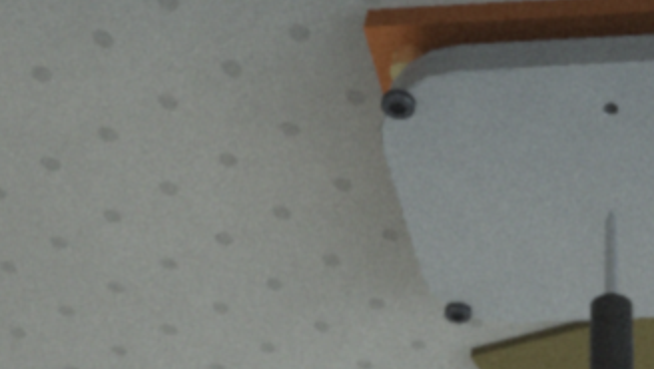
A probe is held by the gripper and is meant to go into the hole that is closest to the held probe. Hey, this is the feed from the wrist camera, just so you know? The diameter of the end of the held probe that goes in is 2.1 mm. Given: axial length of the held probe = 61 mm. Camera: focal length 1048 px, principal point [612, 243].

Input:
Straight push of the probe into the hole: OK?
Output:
Yes. It's lined up and straight, so guide it straight in.
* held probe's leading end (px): [611, 209]
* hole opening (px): [610, 109]
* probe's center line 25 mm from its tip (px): [611, 338]
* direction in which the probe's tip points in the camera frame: [0.00, -0.75, 0.67]
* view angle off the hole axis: 41 deg
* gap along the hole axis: 23.5 mm
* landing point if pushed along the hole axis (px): [611, 109]
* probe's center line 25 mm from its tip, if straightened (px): [610, 338]
